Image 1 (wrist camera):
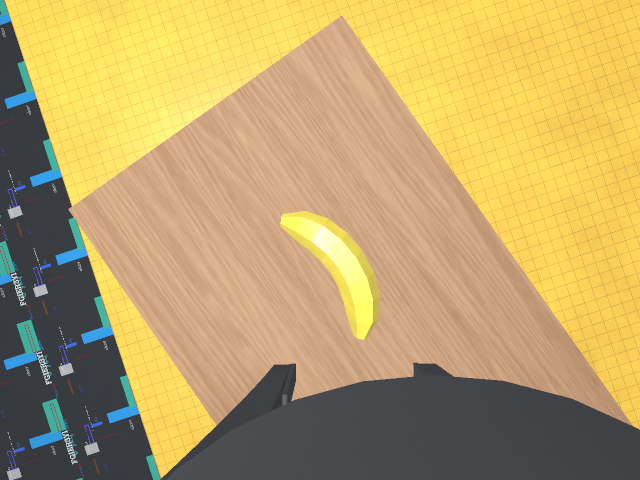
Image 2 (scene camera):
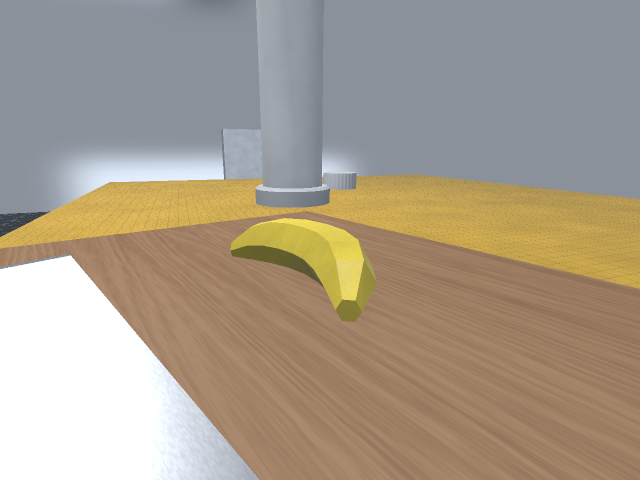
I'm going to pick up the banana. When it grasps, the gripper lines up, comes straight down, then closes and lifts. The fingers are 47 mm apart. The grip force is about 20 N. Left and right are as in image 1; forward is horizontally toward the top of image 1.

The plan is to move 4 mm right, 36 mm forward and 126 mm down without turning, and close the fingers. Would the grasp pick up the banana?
No

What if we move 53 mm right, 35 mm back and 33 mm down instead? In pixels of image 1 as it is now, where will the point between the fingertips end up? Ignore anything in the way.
(458, 421)
